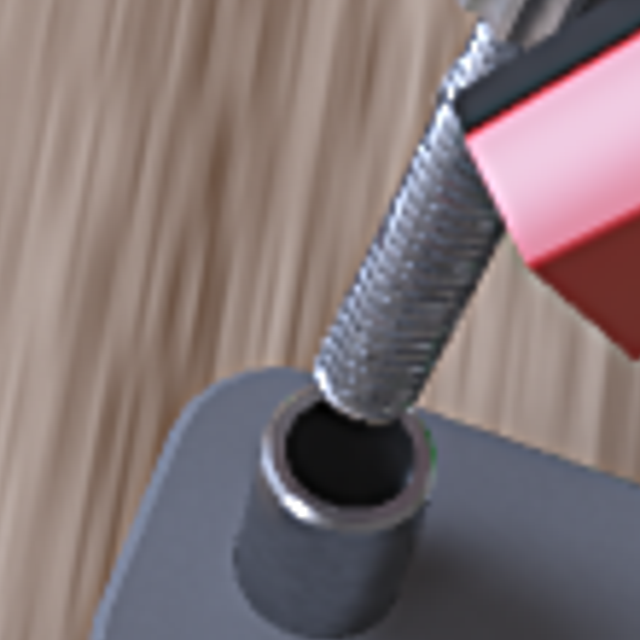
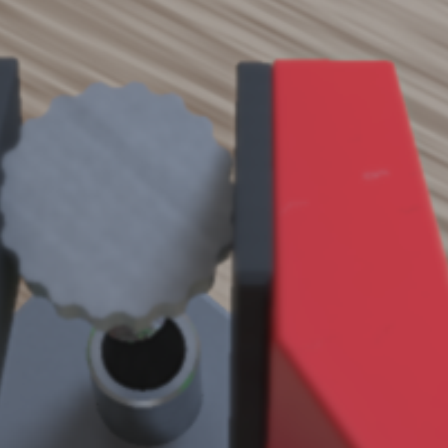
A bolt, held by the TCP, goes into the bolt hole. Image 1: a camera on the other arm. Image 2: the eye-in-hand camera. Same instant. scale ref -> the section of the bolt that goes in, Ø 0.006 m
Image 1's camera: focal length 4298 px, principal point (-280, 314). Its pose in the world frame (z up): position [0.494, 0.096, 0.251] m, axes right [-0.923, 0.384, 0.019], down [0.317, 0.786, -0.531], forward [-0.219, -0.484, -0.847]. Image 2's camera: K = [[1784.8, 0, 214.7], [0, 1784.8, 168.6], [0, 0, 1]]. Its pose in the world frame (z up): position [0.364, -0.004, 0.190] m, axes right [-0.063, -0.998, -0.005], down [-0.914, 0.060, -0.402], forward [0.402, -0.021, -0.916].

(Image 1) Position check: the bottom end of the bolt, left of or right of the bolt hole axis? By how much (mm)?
0 mm

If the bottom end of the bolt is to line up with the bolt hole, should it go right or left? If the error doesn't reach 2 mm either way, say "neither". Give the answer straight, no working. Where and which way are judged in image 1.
neither

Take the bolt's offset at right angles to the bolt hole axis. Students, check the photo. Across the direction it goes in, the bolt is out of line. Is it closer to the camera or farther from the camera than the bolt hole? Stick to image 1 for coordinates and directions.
Closer

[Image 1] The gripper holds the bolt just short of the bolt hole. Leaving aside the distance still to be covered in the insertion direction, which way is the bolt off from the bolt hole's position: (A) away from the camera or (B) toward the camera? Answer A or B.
B

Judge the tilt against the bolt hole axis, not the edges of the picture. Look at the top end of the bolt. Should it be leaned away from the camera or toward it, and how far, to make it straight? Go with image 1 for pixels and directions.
Toward the camera, 7 degrees

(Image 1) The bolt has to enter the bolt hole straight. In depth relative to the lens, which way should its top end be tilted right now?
Toward the lens
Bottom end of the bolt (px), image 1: (366, 380)
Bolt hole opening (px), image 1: (350, 452)
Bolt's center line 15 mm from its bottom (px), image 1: (452, 209)
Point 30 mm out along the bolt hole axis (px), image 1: (436, 148)
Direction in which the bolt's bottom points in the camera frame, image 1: [-0.17, 0.59, 0.79]
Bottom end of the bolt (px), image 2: (131, 306)
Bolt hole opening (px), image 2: (143, 349)
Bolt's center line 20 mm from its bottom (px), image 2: (125, 259)
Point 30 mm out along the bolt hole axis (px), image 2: (125, 216)
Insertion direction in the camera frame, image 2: [0.00, 0.40, 0.92]
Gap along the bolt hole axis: 9 mm
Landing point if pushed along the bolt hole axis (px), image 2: (136, 341)
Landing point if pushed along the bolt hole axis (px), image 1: (342, 465)

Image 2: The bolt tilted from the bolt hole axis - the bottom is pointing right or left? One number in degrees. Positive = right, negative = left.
0
